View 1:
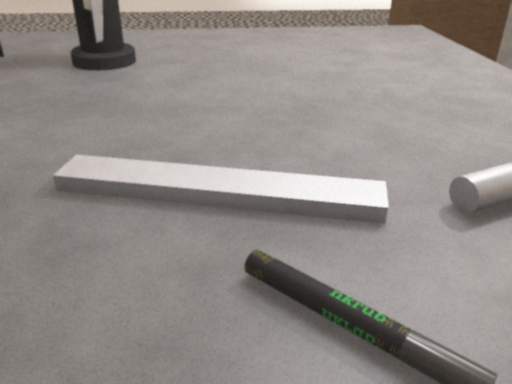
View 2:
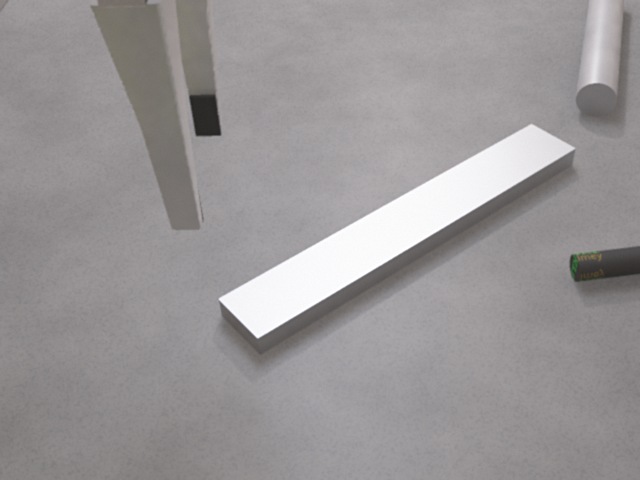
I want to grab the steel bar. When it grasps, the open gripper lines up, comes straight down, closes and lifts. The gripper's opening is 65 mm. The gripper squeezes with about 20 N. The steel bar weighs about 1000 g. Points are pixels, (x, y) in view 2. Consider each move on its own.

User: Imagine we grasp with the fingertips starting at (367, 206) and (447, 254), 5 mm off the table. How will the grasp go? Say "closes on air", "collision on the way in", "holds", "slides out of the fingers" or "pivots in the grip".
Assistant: holds

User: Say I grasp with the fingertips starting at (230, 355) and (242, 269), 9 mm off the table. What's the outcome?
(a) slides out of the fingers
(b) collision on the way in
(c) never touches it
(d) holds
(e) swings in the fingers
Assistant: a

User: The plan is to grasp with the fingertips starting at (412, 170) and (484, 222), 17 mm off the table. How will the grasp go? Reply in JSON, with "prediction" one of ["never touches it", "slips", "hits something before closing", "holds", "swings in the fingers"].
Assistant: {"prediction": "never touches it"}
